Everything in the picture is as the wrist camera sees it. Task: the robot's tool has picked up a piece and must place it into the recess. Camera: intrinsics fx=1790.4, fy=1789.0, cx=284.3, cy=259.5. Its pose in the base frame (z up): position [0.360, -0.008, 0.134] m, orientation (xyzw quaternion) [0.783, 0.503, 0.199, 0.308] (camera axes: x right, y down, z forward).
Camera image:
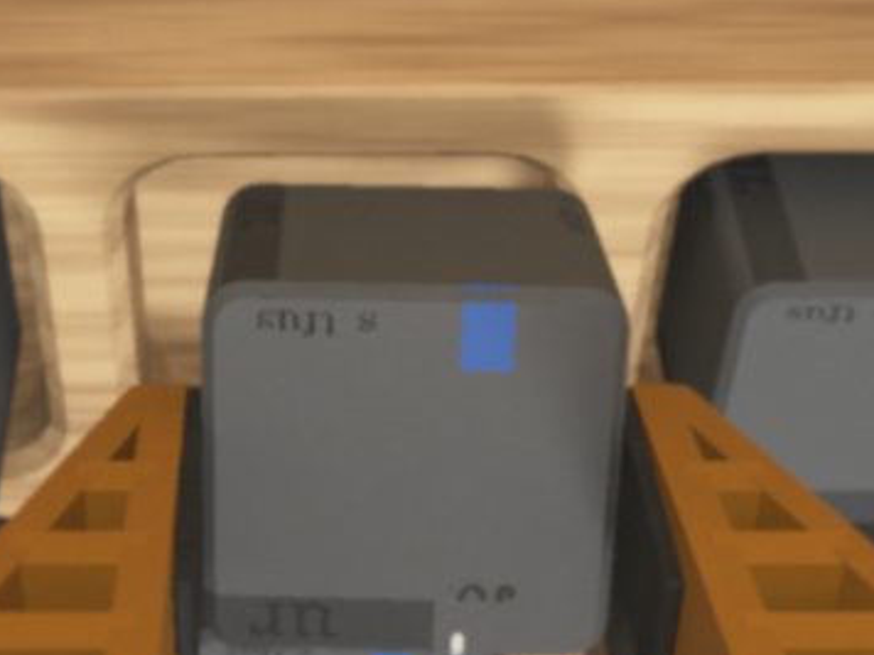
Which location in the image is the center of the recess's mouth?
[342, 331]
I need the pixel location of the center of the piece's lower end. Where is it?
[401, 351]
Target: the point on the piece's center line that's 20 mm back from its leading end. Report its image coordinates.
[408, 455]
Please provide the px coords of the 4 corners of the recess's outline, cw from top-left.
[116, 170], [576, 168], [535, 468], [143, 470]
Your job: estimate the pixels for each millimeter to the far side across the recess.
7.5
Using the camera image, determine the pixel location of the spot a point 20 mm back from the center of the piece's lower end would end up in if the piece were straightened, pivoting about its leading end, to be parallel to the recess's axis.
[413, 530]
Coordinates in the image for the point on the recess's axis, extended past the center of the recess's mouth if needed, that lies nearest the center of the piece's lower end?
[344, 392]
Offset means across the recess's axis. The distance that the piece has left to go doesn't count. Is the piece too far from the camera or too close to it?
Too close to the camera, by 5 mm.
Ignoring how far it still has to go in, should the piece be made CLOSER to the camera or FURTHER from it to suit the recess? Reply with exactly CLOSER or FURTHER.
FURTHER
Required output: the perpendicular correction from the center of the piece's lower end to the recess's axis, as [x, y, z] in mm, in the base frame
[2.8, -6.7, 0.0]
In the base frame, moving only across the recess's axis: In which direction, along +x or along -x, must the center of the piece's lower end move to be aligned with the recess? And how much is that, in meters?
+x, 0.003 m
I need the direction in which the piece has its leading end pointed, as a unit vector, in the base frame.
[0.36, -0.12, -0.93]
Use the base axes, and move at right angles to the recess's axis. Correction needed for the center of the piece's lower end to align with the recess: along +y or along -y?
-y
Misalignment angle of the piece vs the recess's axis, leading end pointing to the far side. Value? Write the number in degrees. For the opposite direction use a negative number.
22
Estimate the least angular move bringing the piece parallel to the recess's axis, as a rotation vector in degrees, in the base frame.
[7, 21, 0]
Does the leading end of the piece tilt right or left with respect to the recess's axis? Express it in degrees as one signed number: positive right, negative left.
1
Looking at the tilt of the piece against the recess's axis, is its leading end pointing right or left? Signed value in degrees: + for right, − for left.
1
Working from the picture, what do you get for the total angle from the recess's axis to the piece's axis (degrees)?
22 degrees
